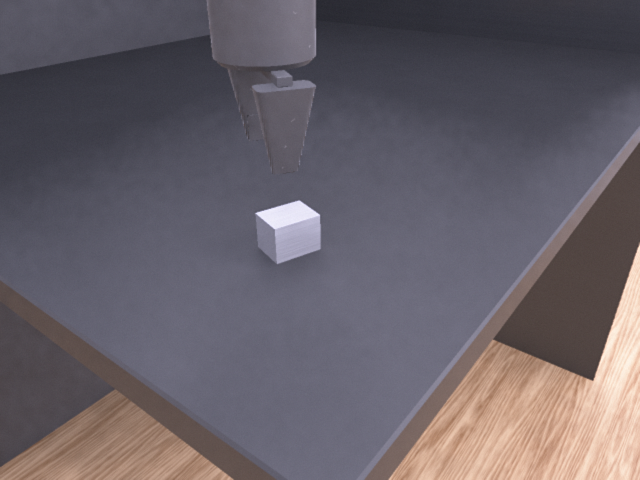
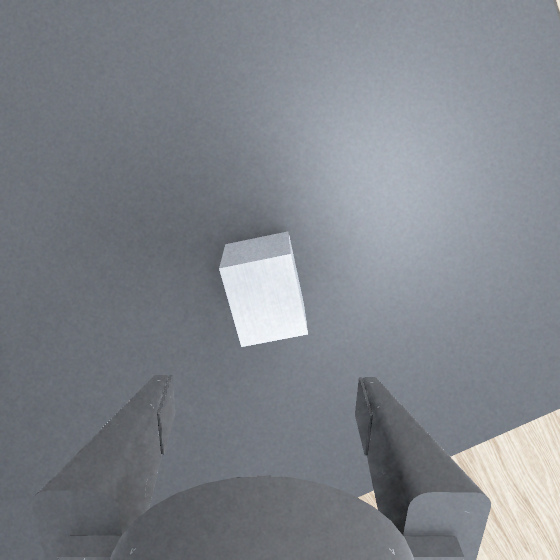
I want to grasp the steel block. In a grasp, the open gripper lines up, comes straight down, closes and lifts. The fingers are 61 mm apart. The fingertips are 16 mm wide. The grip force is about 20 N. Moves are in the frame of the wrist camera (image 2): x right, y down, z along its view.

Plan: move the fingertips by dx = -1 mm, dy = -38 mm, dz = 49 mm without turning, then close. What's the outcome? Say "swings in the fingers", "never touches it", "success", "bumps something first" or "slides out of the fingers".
success

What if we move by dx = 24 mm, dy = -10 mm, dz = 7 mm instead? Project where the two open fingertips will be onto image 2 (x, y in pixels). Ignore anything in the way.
[248, 361] and [423, 363]

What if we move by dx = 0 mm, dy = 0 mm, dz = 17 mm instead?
[184, 384] and [349, 386]

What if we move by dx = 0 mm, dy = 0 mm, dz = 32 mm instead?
[191, 375] and [343, 376]

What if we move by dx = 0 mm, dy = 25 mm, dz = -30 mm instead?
[149, 511] and [374, 512]

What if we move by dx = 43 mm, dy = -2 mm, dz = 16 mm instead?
[302, 378] and [467, 379]

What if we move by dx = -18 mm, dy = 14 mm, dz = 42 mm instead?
[153, 404] and [298, 405]

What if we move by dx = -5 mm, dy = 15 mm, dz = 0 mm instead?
[159, 438] and [341, 439]
